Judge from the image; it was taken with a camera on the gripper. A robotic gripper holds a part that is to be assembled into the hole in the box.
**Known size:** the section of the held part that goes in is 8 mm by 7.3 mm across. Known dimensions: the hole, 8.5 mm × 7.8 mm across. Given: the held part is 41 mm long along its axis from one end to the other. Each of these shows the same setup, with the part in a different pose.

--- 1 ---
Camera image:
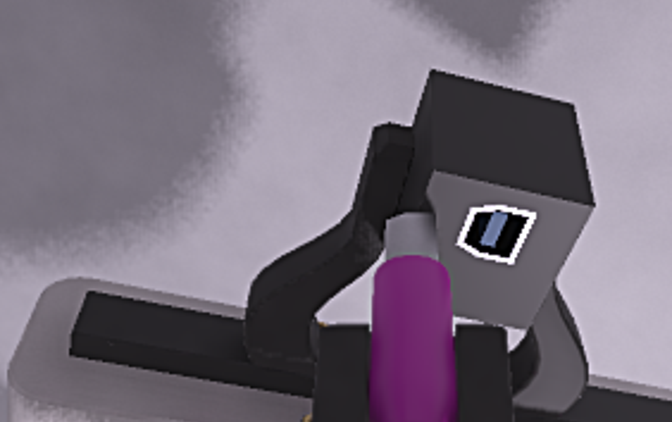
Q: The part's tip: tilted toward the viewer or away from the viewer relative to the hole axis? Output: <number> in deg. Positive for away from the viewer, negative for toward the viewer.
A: +3
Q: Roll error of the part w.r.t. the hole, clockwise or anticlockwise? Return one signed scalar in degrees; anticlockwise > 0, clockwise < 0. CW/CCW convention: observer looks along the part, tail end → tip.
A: +16
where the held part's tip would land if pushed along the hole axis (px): [410, 232]

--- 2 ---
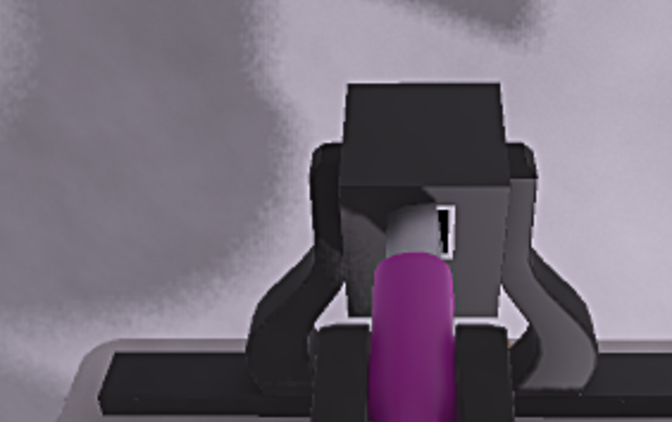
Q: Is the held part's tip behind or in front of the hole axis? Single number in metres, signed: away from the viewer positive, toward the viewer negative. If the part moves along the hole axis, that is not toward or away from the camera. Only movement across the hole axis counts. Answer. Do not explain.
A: -0.002
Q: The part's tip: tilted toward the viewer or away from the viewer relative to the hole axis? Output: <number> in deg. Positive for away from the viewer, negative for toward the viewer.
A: 0
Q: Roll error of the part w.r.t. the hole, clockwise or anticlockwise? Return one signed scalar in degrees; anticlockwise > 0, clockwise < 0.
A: +6
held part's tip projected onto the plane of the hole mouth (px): [414, 224]

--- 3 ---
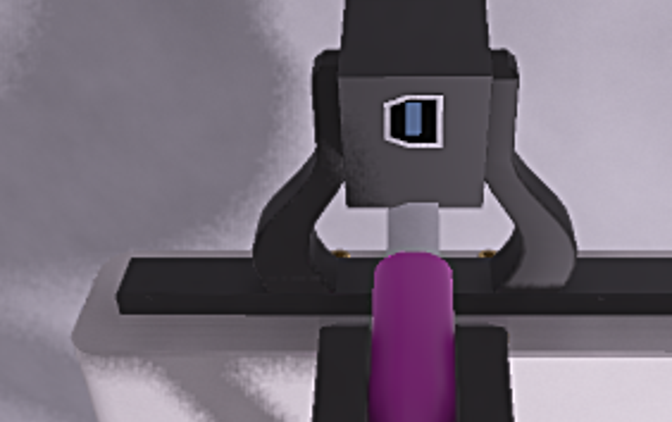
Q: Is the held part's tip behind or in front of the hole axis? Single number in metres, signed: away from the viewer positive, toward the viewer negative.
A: 0.000
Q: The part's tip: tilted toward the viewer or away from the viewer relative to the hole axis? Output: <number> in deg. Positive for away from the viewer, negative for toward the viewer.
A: 0
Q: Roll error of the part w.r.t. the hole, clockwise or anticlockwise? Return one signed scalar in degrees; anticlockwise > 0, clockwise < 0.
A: 0
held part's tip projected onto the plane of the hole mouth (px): [413, 121]
